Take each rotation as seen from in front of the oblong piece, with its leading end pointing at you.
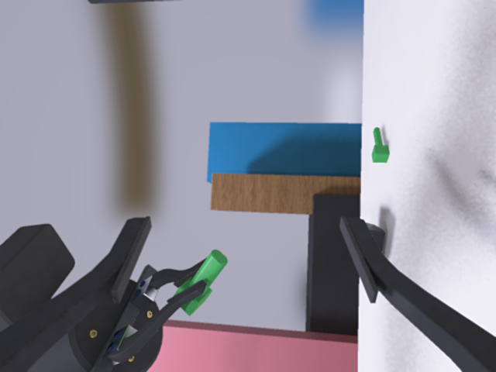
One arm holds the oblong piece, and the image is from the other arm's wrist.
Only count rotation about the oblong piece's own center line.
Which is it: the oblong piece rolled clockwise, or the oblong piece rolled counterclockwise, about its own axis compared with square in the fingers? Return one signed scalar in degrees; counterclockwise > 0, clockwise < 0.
-24
